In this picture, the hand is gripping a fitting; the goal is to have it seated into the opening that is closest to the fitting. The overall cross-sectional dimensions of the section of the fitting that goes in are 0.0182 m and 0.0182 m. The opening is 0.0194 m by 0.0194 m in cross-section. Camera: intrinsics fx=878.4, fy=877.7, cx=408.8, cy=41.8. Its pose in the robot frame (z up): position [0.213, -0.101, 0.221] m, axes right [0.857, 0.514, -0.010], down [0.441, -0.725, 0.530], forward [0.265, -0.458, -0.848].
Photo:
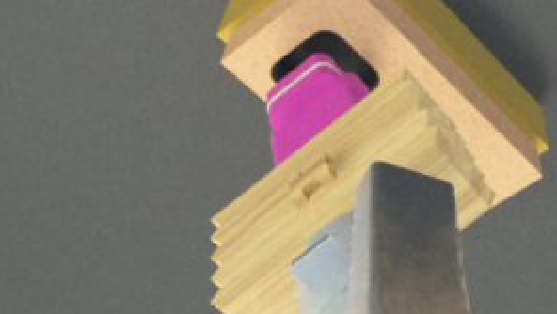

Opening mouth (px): [325, 76]
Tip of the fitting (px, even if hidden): [315, 97]
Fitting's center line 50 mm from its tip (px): [345, 211]
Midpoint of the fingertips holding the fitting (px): [355, 279]
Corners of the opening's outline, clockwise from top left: [267, 72], [327, 27], [382, 80], [323, 122]
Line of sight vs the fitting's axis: 26°
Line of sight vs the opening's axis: 35°
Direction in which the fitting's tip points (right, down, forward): [-0.21, -0.36, 0.91]
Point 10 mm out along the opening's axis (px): [321, 101]
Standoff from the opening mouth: 0.35 cm
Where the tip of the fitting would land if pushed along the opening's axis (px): [316, 88]
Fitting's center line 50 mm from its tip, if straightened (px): [288, 252]

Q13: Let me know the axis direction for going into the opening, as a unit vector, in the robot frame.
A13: [0.00, 0.00, -1.00]

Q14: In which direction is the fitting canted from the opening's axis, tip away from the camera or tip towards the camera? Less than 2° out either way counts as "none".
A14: Away

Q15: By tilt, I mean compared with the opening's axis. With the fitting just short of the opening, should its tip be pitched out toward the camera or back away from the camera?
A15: Out toward the camera

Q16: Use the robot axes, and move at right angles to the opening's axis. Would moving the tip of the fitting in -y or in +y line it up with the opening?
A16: +y

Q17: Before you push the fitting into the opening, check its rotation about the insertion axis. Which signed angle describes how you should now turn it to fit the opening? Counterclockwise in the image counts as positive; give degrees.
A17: +4°

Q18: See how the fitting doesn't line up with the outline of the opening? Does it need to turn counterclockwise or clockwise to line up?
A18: counterclockwise

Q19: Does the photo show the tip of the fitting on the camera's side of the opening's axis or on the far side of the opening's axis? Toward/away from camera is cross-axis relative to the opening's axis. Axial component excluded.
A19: Far side

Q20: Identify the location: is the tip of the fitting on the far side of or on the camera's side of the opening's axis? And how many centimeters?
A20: Far side, 0.39 cm

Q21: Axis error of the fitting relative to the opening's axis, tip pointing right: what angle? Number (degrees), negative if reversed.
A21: -10

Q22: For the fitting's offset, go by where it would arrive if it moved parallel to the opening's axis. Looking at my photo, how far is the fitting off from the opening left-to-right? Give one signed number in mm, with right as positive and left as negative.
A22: -1.5 mm
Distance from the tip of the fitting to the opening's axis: 0.41 cm
